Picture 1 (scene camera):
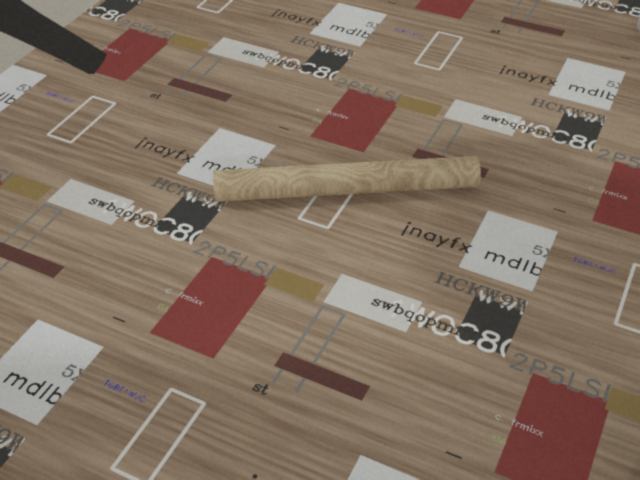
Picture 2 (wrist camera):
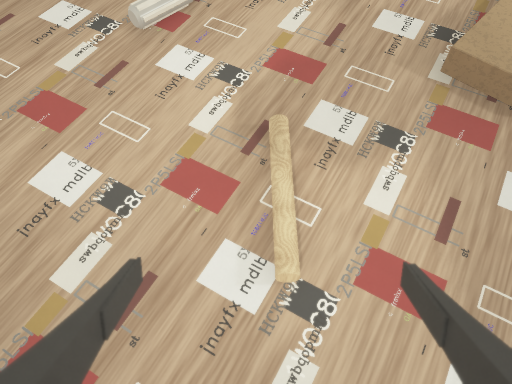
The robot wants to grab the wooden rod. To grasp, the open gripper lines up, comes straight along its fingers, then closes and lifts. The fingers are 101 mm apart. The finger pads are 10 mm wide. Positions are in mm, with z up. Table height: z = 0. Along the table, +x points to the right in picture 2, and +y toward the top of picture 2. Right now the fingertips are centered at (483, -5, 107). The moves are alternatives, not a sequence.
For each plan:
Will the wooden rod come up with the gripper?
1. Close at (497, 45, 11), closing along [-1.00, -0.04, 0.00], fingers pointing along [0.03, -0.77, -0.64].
Yes.
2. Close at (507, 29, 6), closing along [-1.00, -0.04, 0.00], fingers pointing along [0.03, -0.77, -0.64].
Yes.
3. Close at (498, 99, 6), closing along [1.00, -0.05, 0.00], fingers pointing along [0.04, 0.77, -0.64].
Yes.
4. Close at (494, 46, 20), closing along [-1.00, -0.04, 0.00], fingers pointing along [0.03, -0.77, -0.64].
No.
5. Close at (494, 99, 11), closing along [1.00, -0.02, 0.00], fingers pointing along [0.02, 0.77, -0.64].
Yes.
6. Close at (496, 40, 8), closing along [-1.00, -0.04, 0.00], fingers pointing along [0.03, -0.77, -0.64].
Yes.
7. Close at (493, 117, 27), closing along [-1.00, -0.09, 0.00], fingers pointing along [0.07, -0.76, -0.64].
No.
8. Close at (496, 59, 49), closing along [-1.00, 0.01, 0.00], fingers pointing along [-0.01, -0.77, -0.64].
No.
